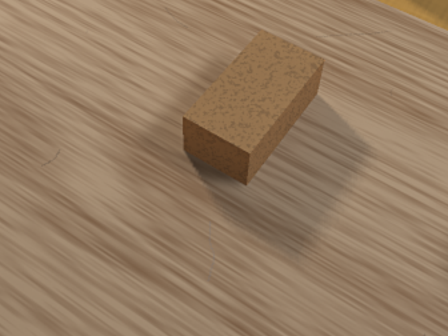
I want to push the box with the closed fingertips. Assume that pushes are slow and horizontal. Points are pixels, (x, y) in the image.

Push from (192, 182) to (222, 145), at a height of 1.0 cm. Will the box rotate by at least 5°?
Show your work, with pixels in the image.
In the image, it goes mostly up.
The center of mass is at (254, 104).
The push's line passes through the center of mass.
Pushing up, through the center of mass, slides it with almost no turn.
Answer: No.
